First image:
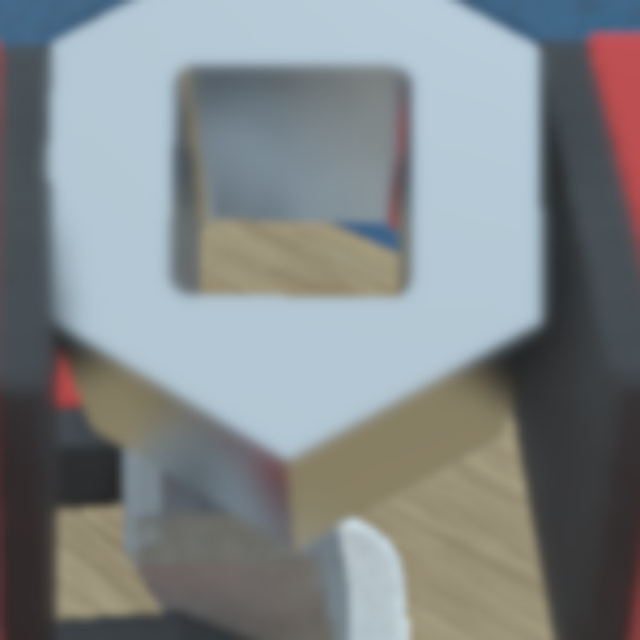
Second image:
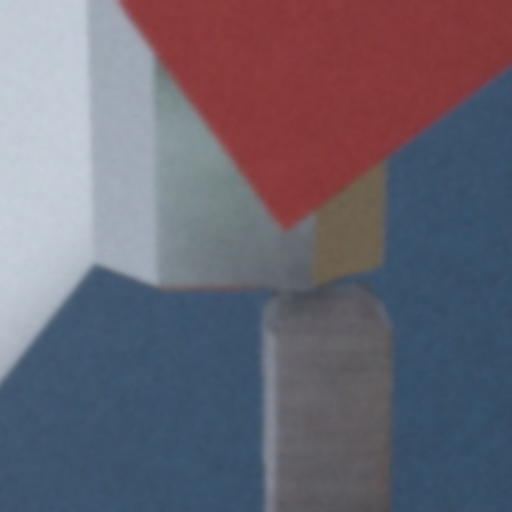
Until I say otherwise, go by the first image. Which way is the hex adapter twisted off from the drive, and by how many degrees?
Clockwise, 3°
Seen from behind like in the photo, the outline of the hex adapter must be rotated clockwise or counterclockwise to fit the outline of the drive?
counterclockwise
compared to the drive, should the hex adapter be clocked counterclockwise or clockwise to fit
counterclockwise
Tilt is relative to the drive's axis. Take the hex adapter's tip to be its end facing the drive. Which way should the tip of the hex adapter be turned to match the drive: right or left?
Right
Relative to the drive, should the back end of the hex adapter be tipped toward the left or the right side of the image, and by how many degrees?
Toward the left side, 2 degrees
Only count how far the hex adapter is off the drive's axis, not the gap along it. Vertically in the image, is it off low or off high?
High
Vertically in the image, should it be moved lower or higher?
Lower
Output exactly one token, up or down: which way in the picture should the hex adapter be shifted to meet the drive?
down
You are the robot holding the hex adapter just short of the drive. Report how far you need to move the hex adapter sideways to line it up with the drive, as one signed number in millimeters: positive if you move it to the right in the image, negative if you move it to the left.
-4.3 mm
